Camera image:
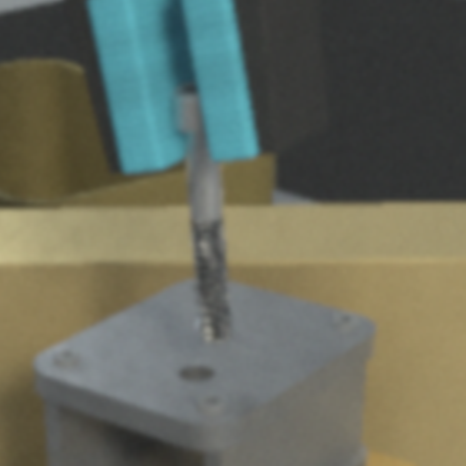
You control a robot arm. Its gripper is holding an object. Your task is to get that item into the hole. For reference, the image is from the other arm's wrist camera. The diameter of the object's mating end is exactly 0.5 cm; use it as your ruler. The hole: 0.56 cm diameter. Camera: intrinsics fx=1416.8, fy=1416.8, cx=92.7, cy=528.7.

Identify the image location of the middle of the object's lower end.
[215, 337]
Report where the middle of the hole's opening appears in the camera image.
[196, 373]
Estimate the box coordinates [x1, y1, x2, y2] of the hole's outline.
[178, 365, 214, 381]
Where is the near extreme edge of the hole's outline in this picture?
[196, 381]
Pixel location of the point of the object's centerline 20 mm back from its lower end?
[206, 210]
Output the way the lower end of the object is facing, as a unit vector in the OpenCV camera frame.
[0.11, 0.83, 0.54]
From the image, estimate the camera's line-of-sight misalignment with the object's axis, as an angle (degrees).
64
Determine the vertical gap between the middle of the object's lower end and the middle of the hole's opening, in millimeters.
7
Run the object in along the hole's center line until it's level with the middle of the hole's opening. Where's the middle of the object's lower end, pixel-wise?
[215, 377]
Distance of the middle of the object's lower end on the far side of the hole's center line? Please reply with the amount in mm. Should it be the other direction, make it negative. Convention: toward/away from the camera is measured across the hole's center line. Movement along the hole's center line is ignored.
-2
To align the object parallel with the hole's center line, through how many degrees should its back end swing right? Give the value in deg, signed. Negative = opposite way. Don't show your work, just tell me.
4
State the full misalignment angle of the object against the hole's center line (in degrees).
5
